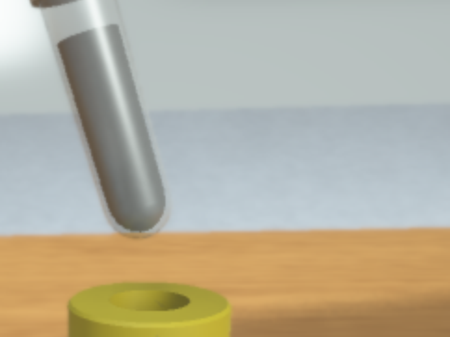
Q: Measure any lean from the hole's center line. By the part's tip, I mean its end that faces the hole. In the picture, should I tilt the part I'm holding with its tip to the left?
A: Yes

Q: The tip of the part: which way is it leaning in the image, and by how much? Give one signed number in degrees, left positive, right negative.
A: -17°

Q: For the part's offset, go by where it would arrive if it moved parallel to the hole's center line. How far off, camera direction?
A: 7.2 mm too far from the camera.

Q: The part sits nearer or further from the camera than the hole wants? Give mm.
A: Further, 7.2 mm.
